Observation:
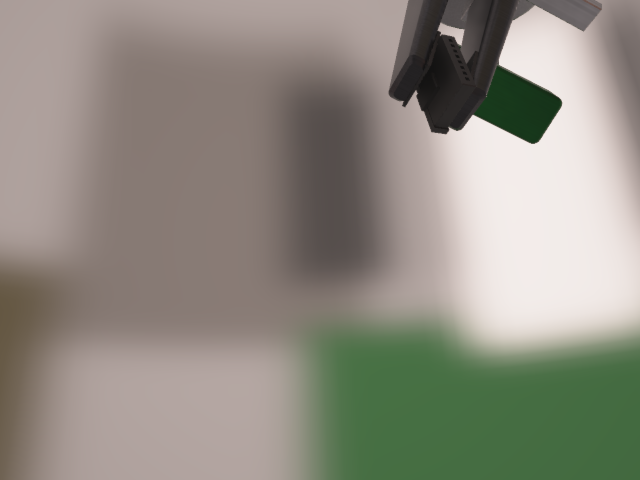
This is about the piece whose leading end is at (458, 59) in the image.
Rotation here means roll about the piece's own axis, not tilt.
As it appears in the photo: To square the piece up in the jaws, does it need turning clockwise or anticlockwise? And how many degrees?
Clockwise, 27 degrees

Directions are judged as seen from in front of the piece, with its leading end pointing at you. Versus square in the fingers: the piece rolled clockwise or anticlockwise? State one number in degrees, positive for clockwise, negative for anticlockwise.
-27

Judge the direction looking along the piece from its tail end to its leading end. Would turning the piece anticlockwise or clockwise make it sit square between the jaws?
Anticlockwise

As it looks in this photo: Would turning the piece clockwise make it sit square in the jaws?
Yes
